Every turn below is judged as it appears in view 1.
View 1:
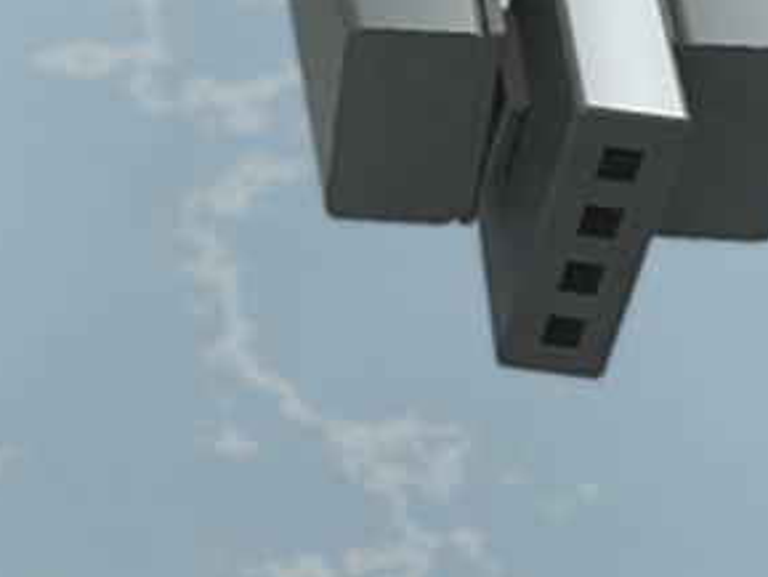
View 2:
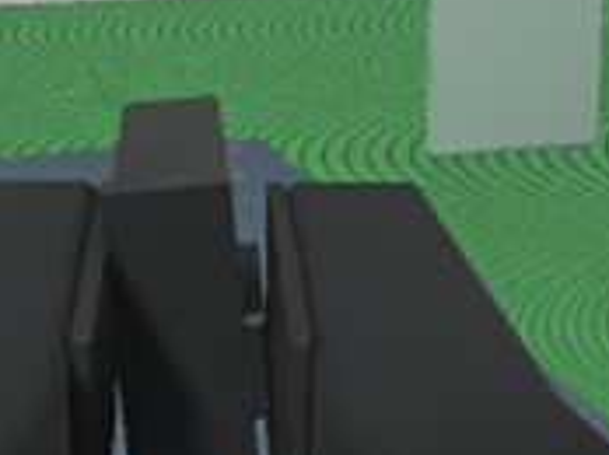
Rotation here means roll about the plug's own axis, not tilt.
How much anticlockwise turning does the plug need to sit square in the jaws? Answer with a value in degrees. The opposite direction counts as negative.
6.0
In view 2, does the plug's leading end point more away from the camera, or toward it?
Away
